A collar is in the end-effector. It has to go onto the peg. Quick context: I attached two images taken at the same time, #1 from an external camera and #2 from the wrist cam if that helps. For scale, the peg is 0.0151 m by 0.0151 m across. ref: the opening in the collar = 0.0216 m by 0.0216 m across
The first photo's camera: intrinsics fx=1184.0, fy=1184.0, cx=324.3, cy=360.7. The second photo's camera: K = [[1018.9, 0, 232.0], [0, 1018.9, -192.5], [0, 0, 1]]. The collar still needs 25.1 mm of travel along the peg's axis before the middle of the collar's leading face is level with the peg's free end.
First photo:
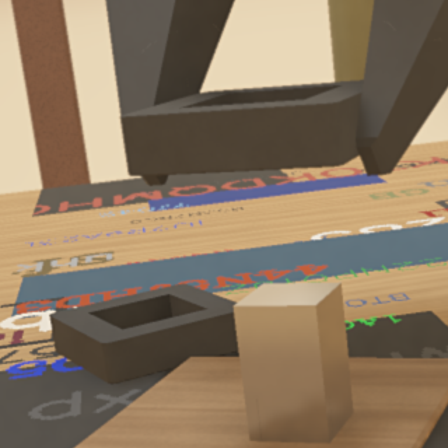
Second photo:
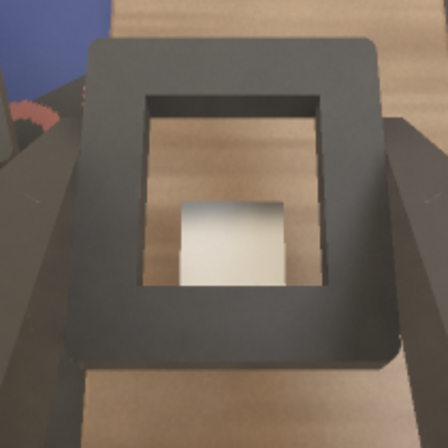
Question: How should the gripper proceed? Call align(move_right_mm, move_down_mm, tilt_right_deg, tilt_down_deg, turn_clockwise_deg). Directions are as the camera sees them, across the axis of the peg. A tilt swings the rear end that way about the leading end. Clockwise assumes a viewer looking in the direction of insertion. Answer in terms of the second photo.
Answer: align(0.0, 1.6, 0, 0, 0)
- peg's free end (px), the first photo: (288, 293)
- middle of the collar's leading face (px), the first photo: (270, 153)
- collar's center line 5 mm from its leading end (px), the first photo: (266, 123)
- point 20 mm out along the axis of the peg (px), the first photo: (276, 181)
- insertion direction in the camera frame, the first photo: [0.09, 0.95, 0.30]
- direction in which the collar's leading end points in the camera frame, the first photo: [0.09, 0.95, 0.30]
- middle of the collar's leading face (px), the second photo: (232, 204)
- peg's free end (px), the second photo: (232, 256)
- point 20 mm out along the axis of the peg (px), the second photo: (232, 226)
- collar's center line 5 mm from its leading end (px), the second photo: (232, 194)
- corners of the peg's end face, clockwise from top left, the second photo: (182, 202), (283, 202), (286, 314), (179, 314)
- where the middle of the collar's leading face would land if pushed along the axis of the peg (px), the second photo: (232, 244)
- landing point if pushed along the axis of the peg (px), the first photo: (285, 296)
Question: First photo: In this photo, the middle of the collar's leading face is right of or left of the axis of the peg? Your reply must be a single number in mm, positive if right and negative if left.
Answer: -0.6
